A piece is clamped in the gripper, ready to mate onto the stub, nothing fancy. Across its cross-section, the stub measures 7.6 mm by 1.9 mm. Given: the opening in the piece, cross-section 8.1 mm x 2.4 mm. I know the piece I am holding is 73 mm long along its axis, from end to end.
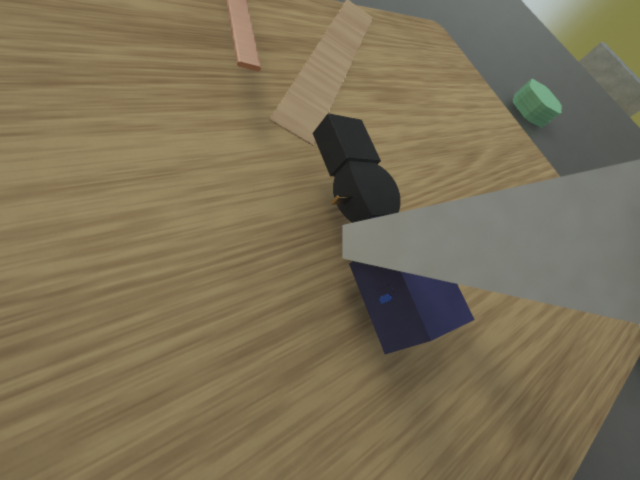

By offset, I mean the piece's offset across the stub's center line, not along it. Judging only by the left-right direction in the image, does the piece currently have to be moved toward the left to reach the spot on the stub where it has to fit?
Yes

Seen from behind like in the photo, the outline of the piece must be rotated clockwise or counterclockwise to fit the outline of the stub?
counterclockwise

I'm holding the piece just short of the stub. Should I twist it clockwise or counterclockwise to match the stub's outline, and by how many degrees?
Counterclockwise, 7 degrees.

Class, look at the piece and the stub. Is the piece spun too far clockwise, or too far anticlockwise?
clockwise

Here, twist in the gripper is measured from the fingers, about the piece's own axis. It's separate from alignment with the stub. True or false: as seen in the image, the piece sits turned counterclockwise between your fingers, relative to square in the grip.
False

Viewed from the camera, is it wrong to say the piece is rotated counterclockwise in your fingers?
Yes

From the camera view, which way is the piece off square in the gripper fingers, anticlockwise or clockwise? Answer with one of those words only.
clockwise

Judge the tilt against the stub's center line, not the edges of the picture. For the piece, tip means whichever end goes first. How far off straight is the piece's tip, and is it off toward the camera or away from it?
7°, toward the camera

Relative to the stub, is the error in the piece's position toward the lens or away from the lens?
Away from the lens

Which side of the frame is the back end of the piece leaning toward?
Right
